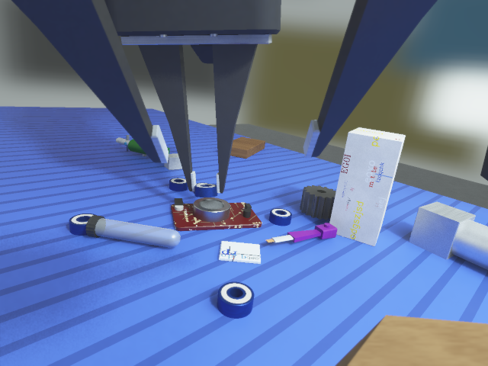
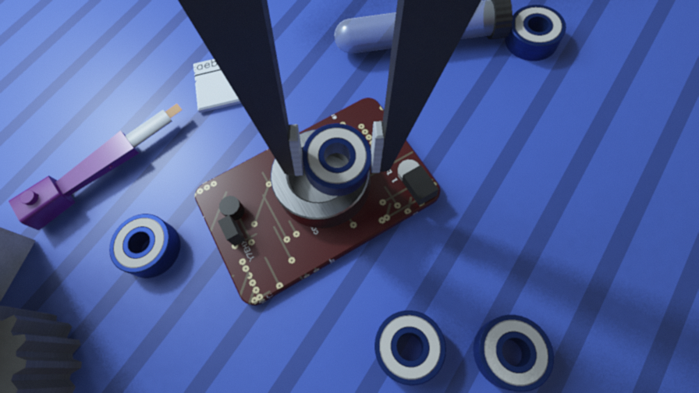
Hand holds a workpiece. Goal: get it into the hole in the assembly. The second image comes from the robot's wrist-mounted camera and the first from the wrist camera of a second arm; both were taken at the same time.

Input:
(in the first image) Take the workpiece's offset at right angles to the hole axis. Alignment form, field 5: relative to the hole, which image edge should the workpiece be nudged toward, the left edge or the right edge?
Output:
Right edge
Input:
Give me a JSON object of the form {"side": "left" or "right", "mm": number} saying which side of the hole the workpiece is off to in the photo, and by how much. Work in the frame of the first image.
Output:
{"side": "left", "mm": 5.5}
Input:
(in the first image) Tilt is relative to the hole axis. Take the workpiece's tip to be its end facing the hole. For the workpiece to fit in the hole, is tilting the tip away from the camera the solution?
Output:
Yes
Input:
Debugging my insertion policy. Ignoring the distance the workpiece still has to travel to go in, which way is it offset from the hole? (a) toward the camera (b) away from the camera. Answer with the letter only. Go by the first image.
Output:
b
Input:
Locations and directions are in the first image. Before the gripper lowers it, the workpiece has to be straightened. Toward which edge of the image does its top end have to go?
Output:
Right
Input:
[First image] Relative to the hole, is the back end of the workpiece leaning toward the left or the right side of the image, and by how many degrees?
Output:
Toward the left side, 5 degrees
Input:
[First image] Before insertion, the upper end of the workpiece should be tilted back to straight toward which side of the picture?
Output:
Right
